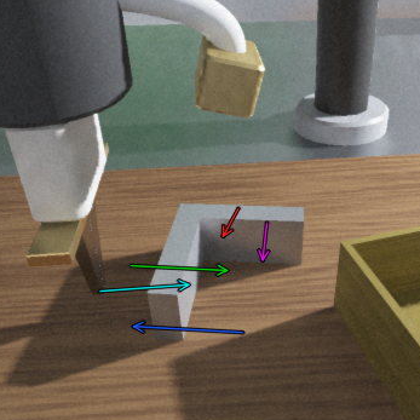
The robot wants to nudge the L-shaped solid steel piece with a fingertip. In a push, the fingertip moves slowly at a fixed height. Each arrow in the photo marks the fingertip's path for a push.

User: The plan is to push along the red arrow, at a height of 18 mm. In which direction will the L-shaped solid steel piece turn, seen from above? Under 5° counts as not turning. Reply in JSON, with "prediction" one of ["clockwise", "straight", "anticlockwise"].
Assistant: {"prediction": "straight"}
